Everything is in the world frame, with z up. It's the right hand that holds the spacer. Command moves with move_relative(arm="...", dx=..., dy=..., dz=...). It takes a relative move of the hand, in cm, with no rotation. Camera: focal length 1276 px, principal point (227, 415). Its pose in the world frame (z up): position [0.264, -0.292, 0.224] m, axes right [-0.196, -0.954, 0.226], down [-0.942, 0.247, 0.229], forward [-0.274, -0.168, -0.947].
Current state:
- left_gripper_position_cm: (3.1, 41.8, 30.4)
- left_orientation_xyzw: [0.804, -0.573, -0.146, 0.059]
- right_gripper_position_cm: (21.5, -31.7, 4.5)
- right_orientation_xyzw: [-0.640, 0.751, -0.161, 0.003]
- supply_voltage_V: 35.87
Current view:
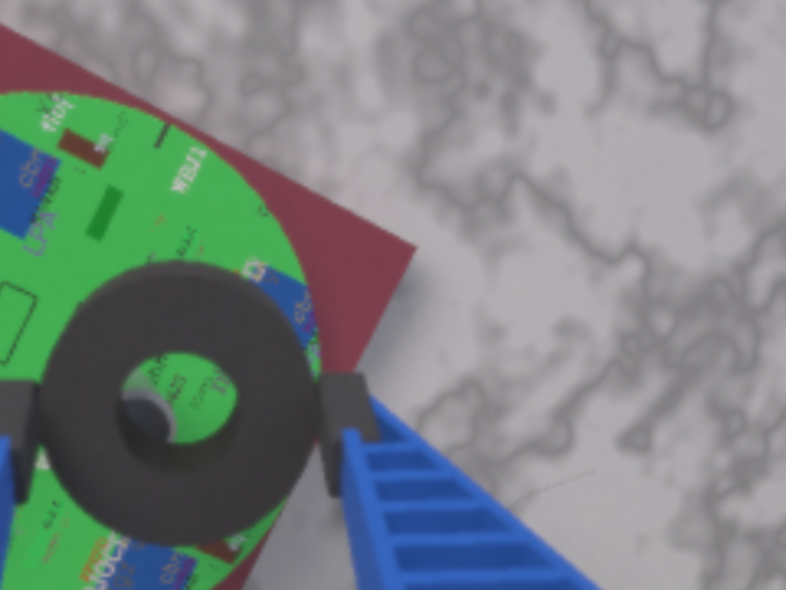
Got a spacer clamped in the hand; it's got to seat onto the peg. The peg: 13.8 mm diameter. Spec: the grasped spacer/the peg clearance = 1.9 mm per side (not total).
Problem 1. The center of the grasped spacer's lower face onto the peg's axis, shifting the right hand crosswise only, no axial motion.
move_relative(arm="right", dx=-0.8, dy=0.7, dz=0.0)
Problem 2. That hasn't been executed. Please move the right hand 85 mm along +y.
move_relative(arm="right", dx=0.0, dy=8.5, dz=0.0)
